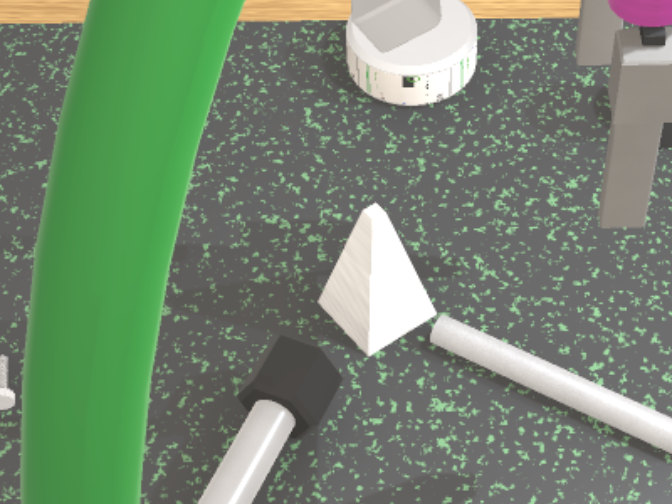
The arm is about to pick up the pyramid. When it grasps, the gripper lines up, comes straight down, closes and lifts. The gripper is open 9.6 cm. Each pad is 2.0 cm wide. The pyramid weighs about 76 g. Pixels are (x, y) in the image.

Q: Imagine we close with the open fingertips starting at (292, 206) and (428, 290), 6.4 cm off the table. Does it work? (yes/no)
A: yes
